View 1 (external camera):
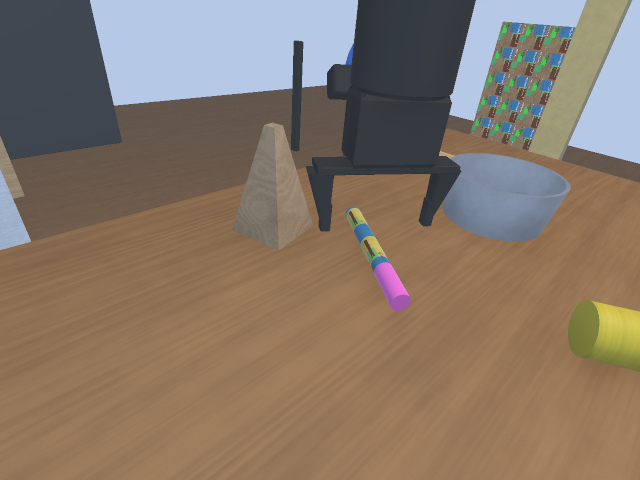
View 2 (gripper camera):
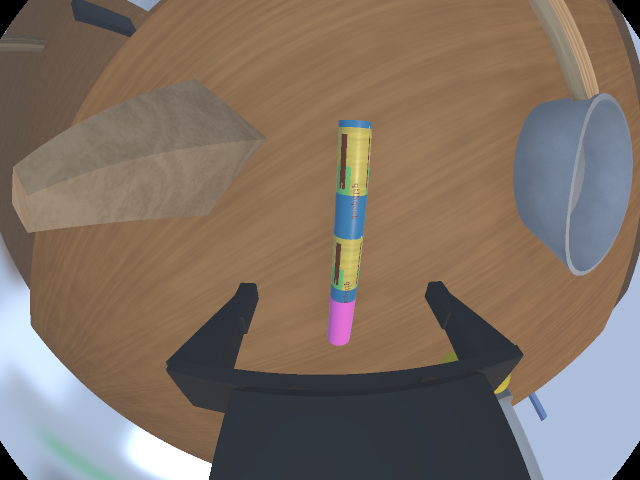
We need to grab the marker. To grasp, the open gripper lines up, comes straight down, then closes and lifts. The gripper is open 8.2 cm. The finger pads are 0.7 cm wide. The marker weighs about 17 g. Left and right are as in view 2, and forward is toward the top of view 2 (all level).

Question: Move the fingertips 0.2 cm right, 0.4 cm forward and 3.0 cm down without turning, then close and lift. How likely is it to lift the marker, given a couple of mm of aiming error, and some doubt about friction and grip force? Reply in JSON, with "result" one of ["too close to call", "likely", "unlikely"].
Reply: {"result": "likely"}
